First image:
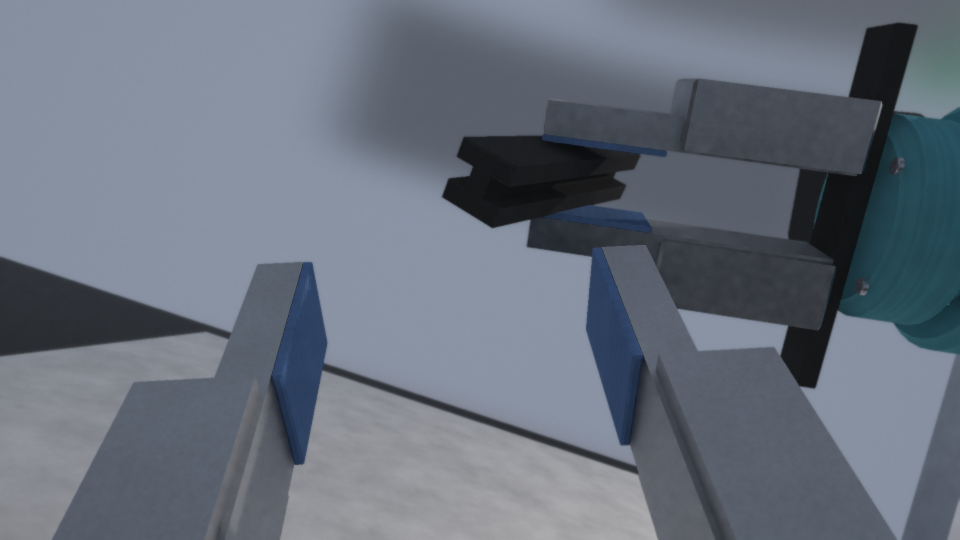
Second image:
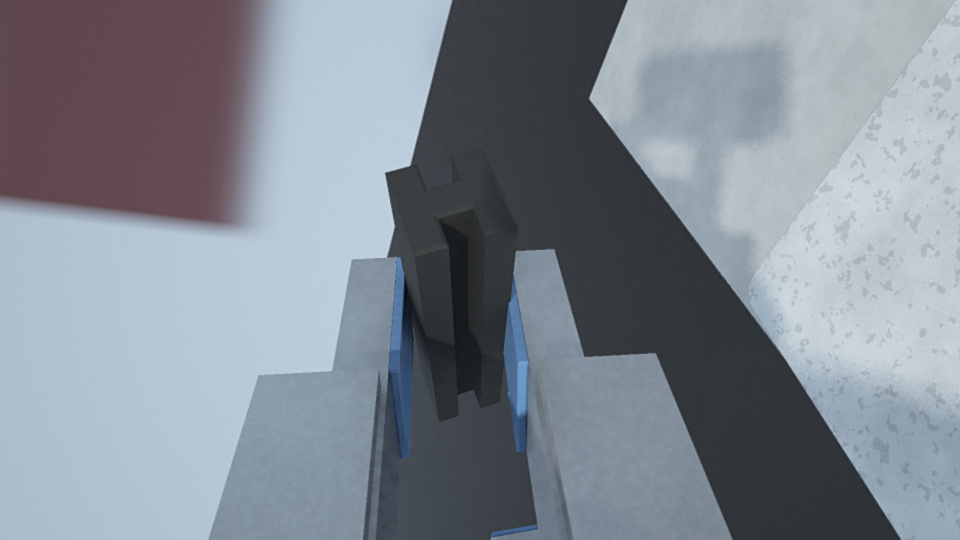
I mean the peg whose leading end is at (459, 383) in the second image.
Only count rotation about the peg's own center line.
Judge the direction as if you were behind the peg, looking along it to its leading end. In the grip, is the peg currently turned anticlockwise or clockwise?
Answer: Anticlockwise
